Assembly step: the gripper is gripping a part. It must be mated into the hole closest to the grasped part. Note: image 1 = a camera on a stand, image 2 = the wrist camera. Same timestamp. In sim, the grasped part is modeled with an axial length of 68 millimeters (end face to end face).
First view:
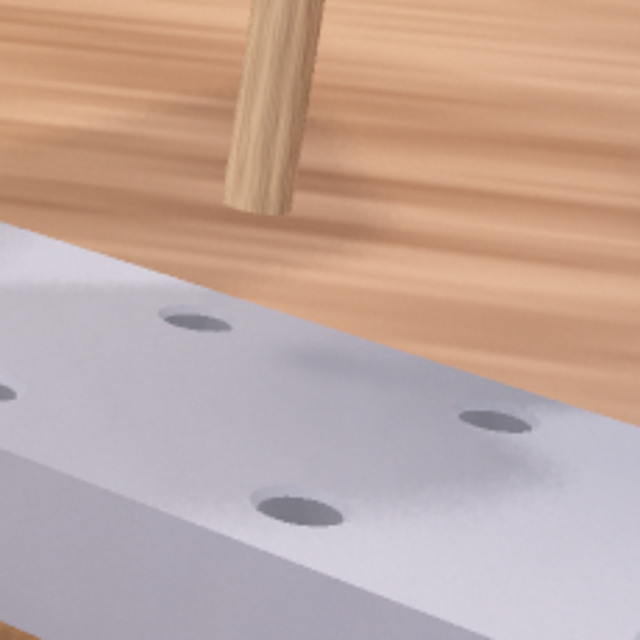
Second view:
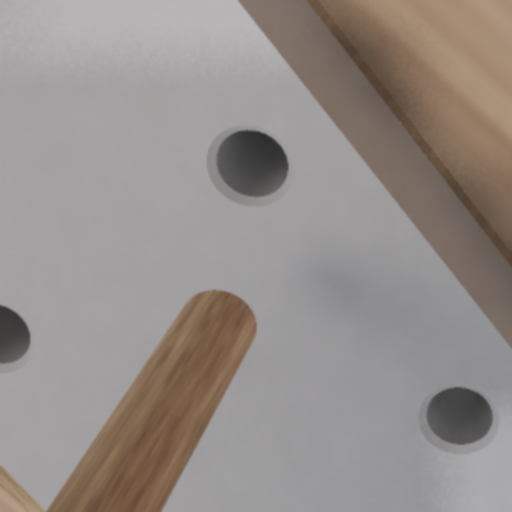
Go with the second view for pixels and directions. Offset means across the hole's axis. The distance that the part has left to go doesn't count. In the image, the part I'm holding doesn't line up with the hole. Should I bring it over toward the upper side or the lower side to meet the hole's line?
upper
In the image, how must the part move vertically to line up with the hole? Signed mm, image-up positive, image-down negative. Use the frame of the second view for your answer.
+10 mm
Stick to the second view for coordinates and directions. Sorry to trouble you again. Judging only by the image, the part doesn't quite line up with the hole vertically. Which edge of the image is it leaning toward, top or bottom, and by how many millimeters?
Bottom, 10 mm
